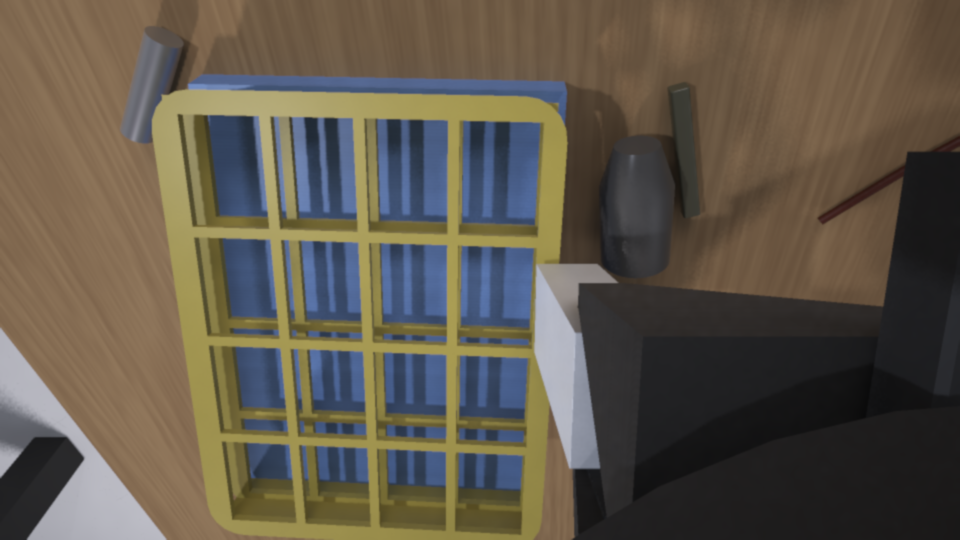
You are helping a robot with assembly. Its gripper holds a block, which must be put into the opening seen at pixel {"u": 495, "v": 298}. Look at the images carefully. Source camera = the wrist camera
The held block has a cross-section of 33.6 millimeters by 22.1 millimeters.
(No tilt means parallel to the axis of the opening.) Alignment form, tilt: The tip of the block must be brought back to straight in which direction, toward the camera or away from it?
The tip must be brought back 5° toward the camera.
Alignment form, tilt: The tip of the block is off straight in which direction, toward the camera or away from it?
The tip is off straight by 5° away from the camera.
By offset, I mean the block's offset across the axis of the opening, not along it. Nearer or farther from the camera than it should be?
farther
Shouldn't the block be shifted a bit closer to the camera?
Yes
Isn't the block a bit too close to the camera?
No
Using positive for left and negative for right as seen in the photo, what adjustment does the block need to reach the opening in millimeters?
+25.2 mm
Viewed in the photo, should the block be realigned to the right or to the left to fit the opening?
Left
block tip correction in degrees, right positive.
3
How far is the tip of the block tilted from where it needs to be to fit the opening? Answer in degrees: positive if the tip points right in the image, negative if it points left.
-3°
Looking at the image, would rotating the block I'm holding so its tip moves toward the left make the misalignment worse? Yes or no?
Yes
